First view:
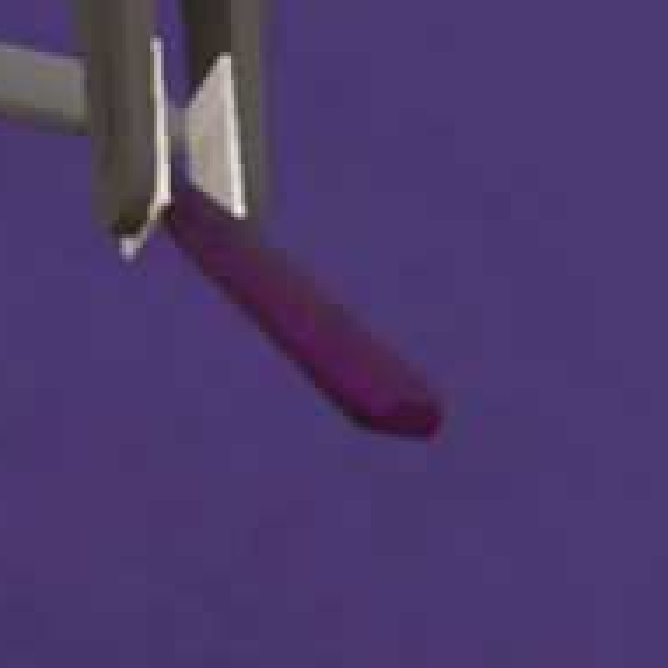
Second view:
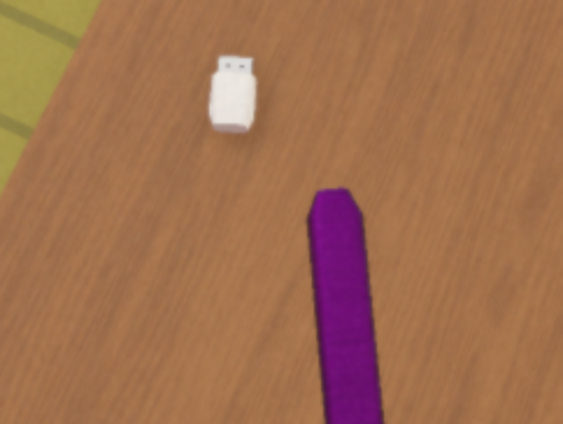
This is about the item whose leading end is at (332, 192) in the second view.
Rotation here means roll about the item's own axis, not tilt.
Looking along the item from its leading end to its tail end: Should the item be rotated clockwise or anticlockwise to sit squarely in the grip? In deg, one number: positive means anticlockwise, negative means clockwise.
0
